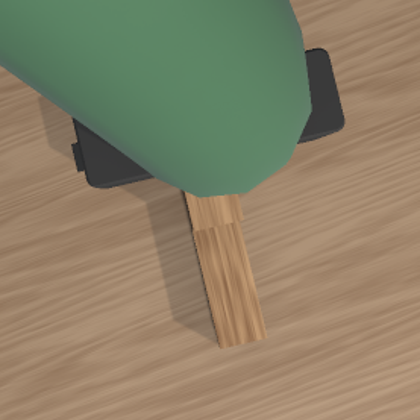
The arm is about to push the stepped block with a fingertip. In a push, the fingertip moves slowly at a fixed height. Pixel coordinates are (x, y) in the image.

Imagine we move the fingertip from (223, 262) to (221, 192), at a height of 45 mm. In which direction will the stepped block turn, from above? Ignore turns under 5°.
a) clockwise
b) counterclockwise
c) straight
c

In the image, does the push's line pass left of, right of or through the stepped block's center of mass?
Through it

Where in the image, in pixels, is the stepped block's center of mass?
(218, 236)

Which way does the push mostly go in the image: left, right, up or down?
up
